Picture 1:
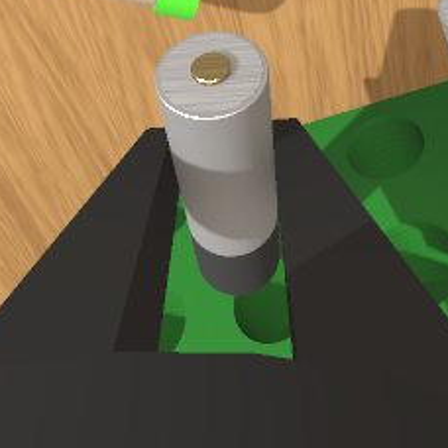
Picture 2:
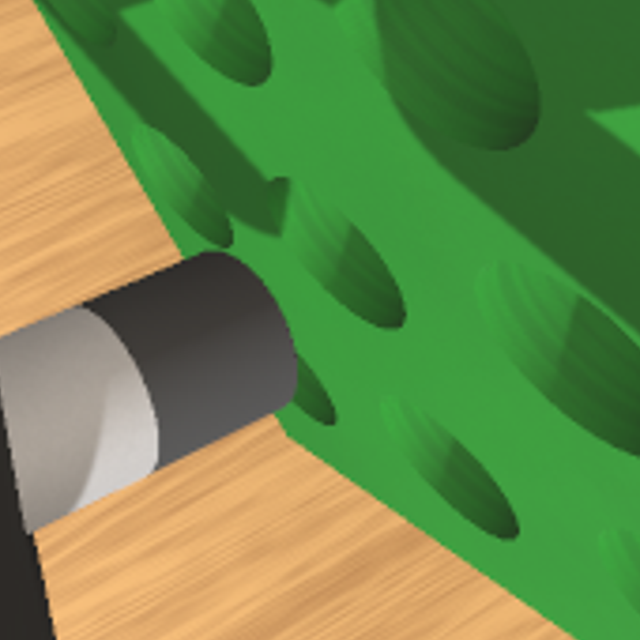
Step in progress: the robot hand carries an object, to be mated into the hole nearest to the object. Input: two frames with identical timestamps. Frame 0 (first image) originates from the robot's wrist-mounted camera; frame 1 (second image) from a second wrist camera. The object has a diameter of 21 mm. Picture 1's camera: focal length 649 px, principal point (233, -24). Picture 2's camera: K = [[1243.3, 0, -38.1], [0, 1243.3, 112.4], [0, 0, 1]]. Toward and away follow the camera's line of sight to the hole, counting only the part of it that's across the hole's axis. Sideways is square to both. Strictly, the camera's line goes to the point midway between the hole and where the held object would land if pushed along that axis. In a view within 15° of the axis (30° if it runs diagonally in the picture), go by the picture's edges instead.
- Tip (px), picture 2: (241, 329)
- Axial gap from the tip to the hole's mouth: 13 mm
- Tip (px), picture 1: (238, 253)
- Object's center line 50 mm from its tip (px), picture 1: (220, 136)
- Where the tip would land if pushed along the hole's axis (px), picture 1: (258, 279)
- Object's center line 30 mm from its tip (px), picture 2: (33, 423)
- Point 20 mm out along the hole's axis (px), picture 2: (206, 355)
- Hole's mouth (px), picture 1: (274, 297)
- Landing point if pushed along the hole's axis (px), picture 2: (318, 266)
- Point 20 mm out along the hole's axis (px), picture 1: (242, 255)
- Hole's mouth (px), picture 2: (333, 253)
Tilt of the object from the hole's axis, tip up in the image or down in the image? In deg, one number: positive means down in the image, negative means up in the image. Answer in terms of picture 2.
12.0
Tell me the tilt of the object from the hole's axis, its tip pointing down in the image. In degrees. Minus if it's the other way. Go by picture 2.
12.0
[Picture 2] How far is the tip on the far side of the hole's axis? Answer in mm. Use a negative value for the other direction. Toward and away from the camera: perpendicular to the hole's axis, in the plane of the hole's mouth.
7
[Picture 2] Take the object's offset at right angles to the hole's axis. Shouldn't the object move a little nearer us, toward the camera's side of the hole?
Yes
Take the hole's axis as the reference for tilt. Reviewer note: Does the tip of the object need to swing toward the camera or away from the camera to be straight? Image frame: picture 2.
The tip needs to swing 17.0° toward the camera.
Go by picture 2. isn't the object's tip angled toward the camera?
no
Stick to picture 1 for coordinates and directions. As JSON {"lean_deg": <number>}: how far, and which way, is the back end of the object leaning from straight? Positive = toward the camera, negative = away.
{"lean_deg": 16.3}
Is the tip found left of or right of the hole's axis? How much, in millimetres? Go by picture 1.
Left, 1 mm
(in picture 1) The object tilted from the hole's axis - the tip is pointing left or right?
Left
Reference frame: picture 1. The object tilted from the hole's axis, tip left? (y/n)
Yes
